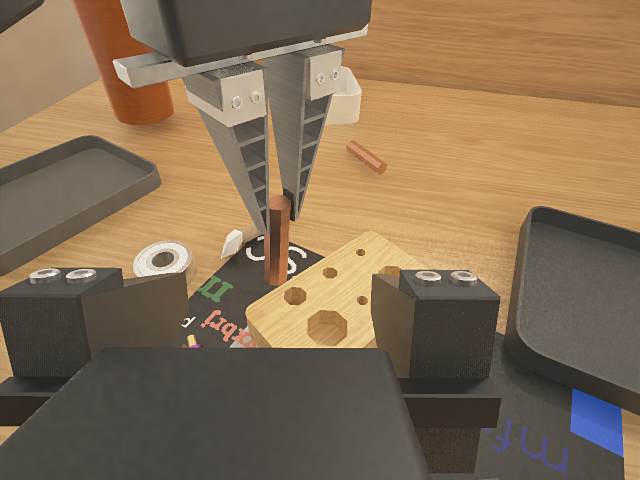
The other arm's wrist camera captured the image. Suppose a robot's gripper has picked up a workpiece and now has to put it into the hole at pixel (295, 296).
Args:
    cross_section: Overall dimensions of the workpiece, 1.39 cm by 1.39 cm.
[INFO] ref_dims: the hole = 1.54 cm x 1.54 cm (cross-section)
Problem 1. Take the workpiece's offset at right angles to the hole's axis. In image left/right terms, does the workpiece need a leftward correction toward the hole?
No
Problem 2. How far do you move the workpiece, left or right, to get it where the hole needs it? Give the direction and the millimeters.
12 mm right
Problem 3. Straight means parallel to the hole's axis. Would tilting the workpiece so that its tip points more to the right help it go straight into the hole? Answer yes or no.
yes
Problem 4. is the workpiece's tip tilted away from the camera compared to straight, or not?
no
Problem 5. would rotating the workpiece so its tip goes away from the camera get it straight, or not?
yes
